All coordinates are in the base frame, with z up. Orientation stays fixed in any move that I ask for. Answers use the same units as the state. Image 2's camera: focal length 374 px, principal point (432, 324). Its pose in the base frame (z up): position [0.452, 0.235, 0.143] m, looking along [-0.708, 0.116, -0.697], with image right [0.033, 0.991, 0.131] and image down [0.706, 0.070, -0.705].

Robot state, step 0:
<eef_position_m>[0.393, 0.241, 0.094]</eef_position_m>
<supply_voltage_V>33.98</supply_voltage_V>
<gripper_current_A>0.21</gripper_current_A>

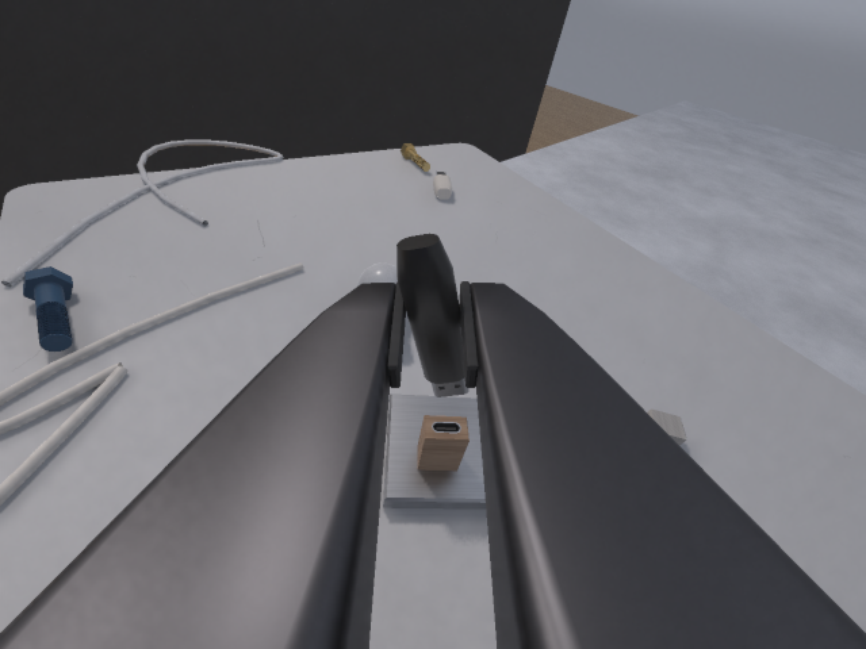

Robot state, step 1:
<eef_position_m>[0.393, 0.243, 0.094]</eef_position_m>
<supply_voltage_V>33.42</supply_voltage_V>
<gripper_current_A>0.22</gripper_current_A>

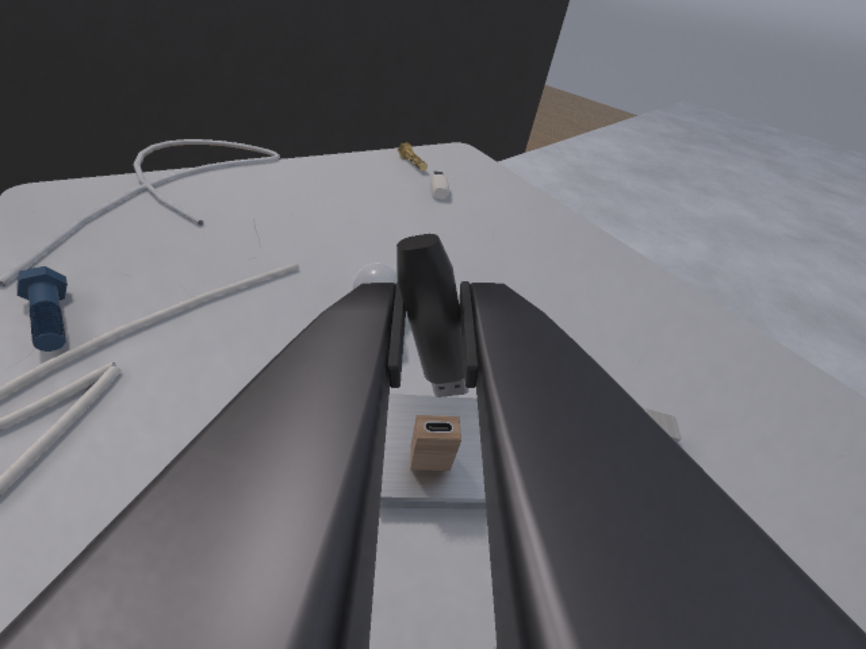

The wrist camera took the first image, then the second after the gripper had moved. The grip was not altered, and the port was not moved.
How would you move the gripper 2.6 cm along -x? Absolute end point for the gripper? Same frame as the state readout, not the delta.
[0.367, 0.243, 0.094]
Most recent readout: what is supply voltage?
33.42 V
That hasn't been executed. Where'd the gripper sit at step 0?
[0.393, 0.241, 0.094]
